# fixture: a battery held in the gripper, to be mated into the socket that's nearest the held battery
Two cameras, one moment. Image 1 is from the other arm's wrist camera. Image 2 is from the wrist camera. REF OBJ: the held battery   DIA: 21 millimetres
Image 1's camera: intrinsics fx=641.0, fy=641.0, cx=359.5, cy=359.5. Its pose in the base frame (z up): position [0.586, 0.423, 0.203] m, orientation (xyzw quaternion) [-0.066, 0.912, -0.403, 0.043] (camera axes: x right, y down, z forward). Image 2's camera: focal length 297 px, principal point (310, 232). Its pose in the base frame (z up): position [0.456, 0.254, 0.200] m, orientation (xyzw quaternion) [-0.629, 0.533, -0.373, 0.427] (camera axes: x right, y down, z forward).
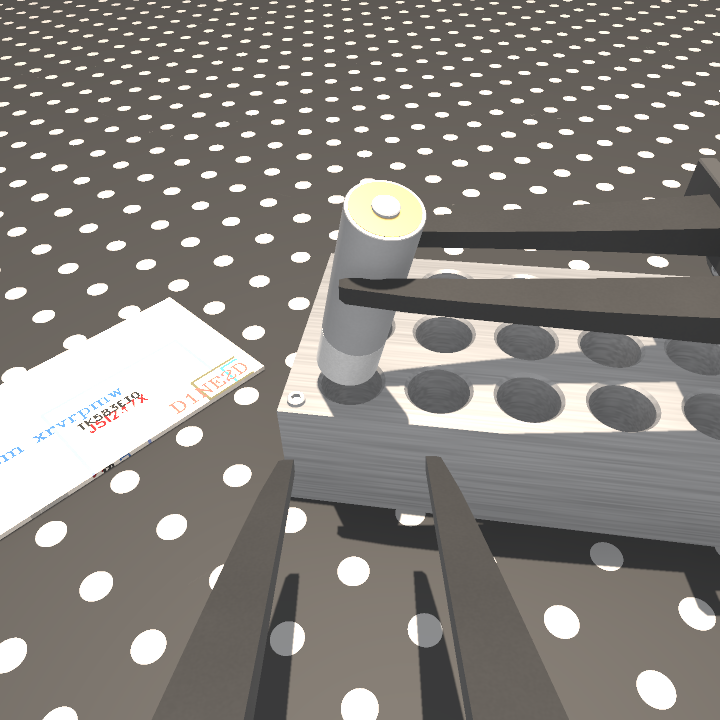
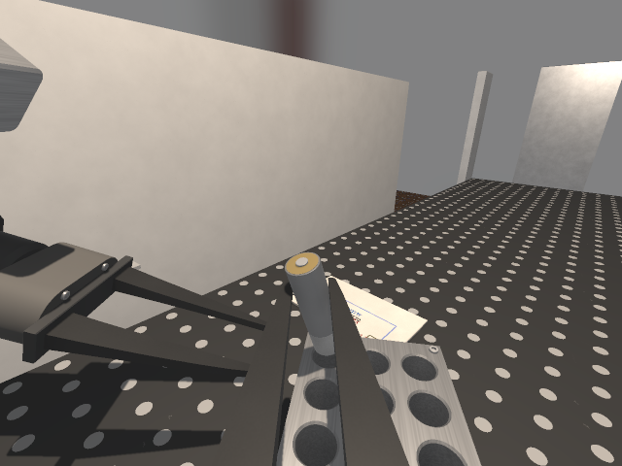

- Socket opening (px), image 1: (351, 380)
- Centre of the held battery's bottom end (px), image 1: (347, 359)
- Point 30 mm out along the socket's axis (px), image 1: (348, 312)
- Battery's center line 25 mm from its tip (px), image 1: (358, 315)
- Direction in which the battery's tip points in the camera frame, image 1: [-0.15, 0.53, 0.83]
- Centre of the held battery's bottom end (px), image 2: (328, 342)
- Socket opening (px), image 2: (328, 355)
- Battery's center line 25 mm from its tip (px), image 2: (320, 317)
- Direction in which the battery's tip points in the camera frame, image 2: [0.24, 0.83, 0.51]
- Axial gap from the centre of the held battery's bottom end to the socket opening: 9.9 mm
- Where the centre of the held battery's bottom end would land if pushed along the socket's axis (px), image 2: (328, 353)
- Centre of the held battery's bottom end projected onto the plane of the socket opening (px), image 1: (348, 380)
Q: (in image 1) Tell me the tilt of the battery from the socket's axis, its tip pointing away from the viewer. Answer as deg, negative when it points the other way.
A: 16
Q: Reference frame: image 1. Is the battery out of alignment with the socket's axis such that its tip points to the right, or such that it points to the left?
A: Left
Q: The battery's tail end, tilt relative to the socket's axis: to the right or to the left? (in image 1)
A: Right
